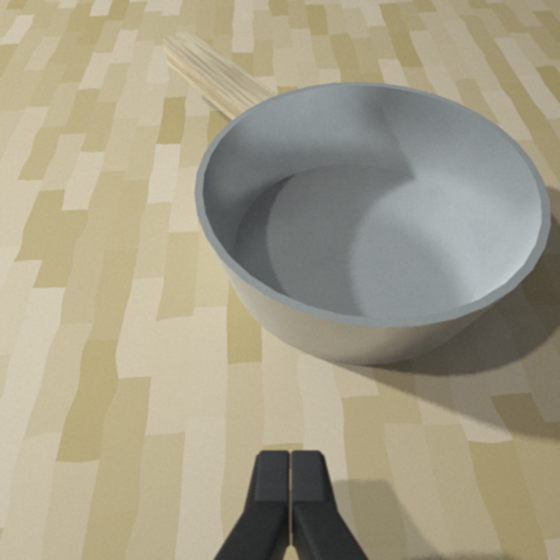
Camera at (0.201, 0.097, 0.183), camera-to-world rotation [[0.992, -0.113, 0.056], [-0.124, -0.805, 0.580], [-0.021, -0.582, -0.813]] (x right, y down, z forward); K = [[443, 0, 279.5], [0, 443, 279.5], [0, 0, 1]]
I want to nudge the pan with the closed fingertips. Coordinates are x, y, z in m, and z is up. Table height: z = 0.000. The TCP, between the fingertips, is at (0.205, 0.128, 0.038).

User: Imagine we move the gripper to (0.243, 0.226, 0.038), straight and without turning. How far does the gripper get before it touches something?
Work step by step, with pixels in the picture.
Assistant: Path of the gripper's tip: (290, 472) to (346, 225)
Height above the table: 0.038 m to 0.038 m
After 0.045 m, a finger hits the pan at (343, 324).
Answer: About 0.045 m
